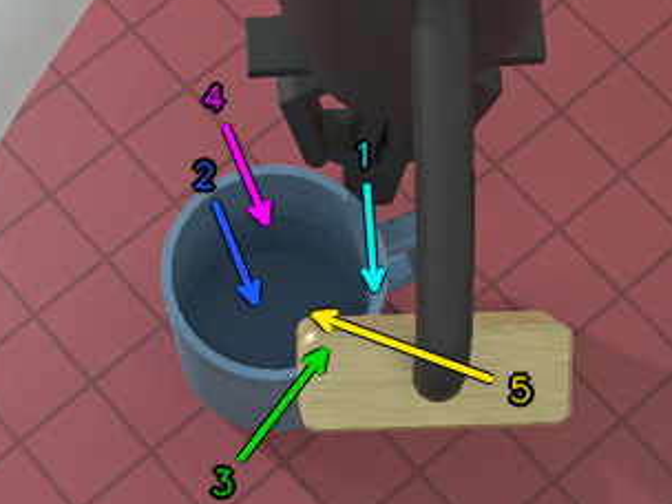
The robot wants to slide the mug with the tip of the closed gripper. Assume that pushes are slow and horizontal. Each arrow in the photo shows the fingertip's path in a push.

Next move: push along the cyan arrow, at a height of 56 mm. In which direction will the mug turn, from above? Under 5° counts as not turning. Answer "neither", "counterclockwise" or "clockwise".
clockwise
